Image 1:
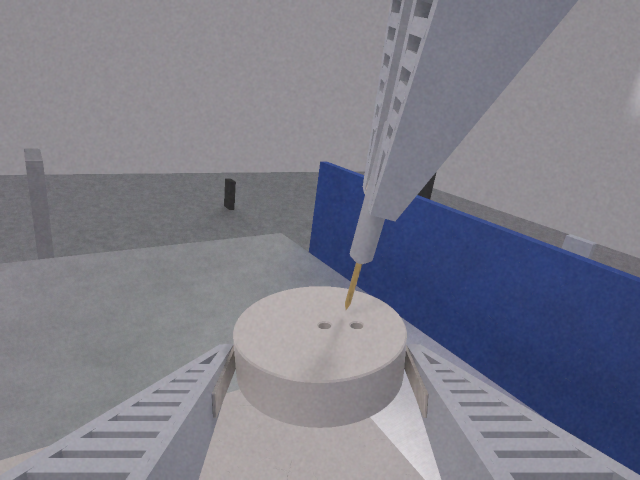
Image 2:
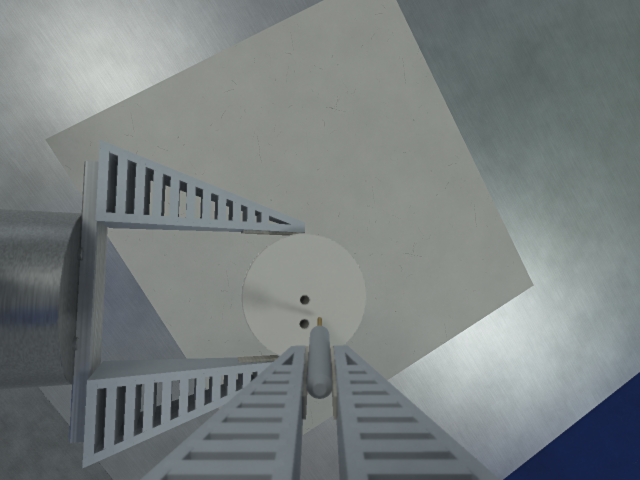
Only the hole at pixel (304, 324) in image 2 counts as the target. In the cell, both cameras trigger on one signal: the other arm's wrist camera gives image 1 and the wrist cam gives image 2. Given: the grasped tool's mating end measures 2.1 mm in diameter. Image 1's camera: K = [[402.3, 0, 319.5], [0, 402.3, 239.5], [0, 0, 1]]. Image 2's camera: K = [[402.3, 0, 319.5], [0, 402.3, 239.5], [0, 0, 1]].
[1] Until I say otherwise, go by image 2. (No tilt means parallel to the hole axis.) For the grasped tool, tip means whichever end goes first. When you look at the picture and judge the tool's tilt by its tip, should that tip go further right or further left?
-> The tip should go further left.
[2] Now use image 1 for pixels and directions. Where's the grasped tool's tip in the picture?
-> [345, 310]
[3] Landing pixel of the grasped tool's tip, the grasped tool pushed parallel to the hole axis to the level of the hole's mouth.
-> [345, 314]
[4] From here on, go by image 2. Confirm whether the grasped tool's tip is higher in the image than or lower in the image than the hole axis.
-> higher
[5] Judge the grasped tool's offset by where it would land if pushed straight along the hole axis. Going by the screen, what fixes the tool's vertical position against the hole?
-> Bring it lower
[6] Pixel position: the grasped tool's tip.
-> [319, 317]
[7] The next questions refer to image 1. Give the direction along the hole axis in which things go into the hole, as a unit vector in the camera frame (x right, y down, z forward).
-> [0.00, 0.94, 0.34]
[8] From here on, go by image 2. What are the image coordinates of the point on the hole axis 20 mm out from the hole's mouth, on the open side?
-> [312, 331]
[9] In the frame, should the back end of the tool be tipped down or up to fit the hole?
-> up
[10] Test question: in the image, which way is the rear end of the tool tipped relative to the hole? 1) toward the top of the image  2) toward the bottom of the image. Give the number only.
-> 2
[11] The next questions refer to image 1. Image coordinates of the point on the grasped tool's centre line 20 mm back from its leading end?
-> [359, 263]
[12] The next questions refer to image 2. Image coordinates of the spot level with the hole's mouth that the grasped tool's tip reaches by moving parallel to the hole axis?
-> [318, 316]
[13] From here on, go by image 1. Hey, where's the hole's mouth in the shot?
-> [356, 325]
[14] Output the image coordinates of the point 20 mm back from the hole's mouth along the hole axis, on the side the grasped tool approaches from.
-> [358, 270]
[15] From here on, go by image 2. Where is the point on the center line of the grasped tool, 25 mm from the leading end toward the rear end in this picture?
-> [319, 336]
